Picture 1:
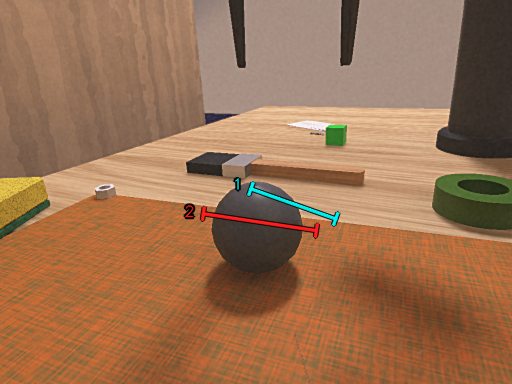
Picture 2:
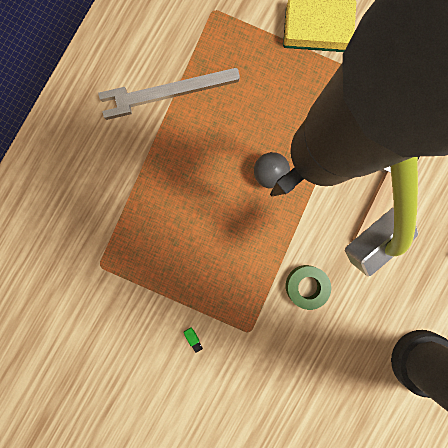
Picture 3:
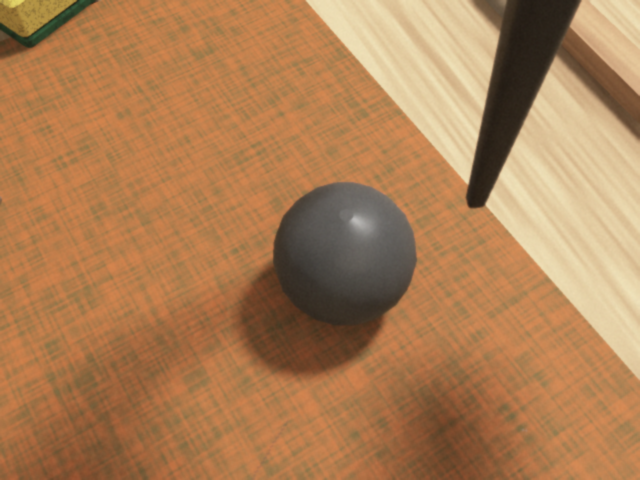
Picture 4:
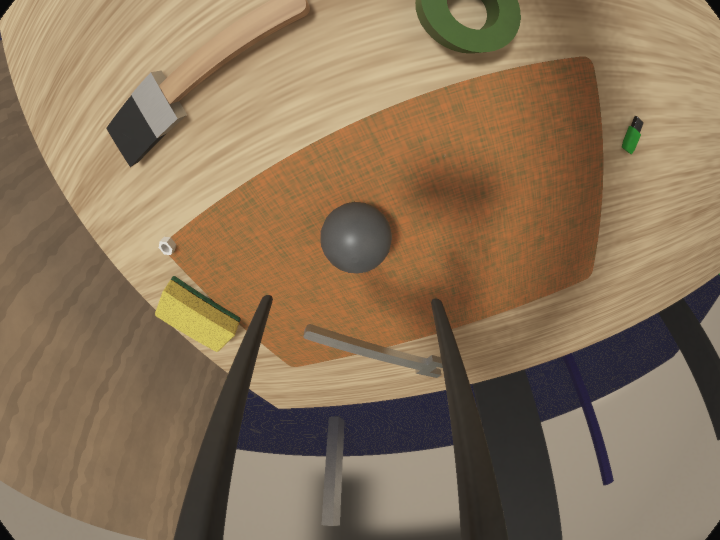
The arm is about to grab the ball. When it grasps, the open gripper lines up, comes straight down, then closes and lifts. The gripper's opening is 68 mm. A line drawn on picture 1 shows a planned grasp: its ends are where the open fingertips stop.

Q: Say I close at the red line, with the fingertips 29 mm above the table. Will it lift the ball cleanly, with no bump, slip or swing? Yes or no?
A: Yes
